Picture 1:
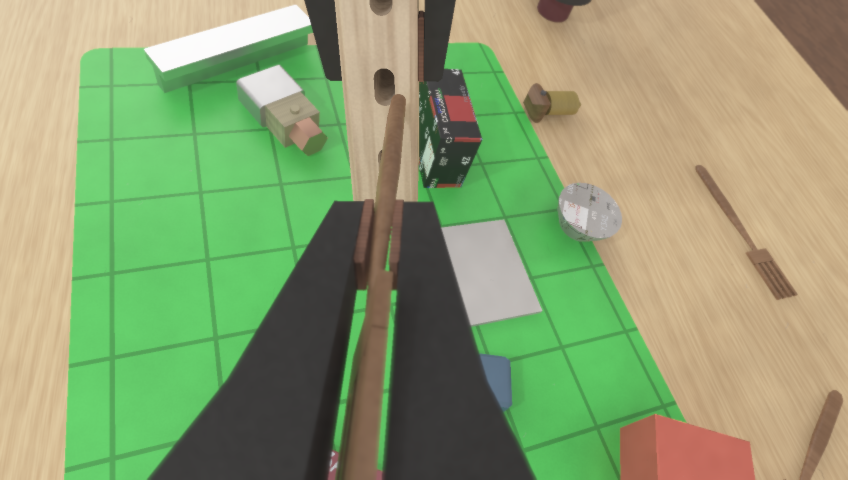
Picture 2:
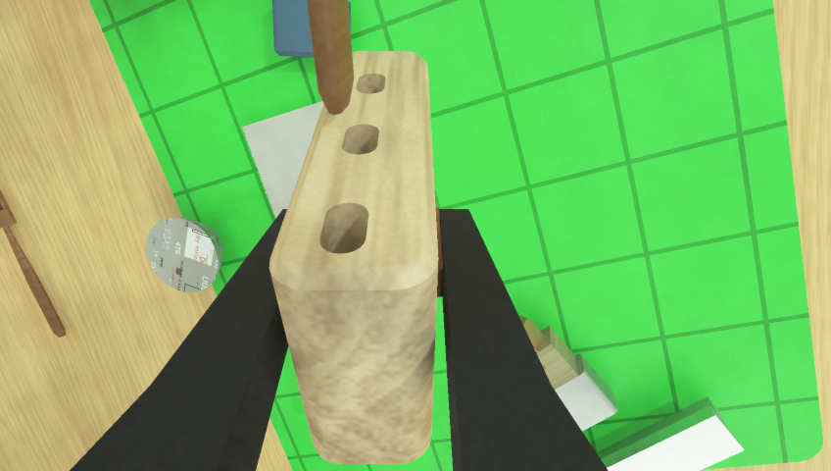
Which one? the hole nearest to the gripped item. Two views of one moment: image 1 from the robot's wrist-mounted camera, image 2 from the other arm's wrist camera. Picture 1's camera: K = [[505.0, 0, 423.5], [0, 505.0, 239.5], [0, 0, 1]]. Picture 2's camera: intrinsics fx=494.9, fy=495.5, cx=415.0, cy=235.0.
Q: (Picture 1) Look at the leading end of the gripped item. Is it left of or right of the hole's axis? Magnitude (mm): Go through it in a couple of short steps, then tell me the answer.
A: Leading end at (397, 103), hole at (384, 87)
Gap along the axis ≈ 4.0 mm
Pushed straight in, it lands at (397, 98)
Its miss has a component of 14.9 px right
Scale that way ≈ 3.68 px/mm
Offset = 14.9 / 3.68 = 4.0 mm
Final answer: right, 4.0 mm
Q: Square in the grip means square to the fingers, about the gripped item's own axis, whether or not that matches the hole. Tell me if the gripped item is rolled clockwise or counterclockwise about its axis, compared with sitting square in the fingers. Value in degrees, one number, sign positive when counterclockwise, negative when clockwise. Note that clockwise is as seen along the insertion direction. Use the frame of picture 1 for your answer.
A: -15
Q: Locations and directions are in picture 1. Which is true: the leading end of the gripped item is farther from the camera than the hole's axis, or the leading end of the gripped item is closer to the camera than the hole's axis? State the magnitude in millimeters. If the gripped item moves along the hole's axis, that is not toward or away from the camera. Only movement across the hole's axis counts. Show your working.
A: Picture 1: leading end at (397, 103), hole at (384, 87)
Picture 2: leading end at (338, 107), hole at (361, 138)
Let g be the gap along the axis, d the offset away from picture 1's camera, and s the offset to the right in picture 1
s ≈ 4.0 mm
In picture 1 it looks 3.4 mm out along the axis: 0.36 g + 0.93 d - 0.04 s = 3.4
In picture 2 it looks 5.1 mm out along the axis: 0.89 g + 0.44 d + 0.14 s = 5.1
Solving: g = 4.0 mm, d = 2.3 mm
Final answer: farther, 2.3 mm
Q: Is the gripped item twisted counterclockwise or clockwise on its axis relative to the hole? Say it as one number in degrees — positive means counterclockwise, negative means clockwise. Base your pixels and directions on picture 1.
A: -15
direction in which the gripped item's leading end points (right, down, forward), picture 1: [0.00, -0.61, 0.80]
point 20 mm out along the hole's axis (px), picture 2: (351, 7)
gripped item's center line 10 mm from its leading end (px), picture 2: (332, 44)
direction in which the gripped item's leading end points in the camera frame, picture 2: [0.00, 0.78, 0.62]
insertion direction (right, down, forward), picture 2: [0.00, 0.78, 0.62]
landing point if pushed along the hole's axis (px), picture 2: (341, 130)
